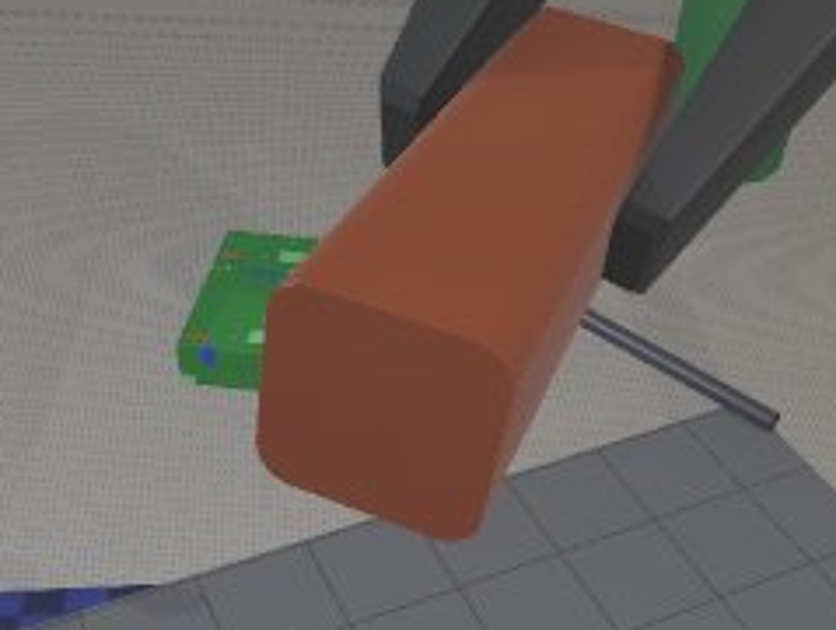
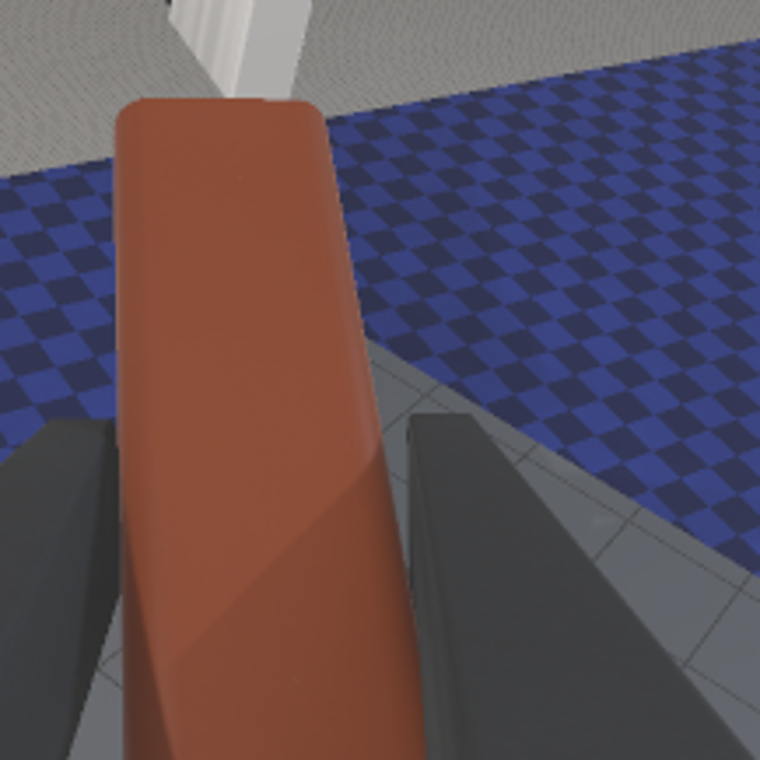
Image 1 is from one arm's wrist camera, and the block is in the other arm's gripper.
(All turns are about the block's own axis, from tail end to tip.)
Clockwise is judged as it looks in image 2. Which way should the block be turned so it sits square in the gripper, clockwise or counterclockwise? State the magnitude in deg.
7 degrees counterclockwise
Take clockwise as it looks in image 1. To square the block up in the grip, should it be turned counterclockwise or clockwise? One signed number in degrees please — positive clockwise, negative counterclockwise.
7
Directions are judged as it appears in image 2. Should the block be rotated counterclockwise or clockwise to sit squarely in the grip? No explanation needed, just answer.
Counterclockwise
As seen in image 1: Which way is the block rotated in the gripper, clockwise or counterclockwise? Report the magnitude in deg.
7 degrees counterclockwise
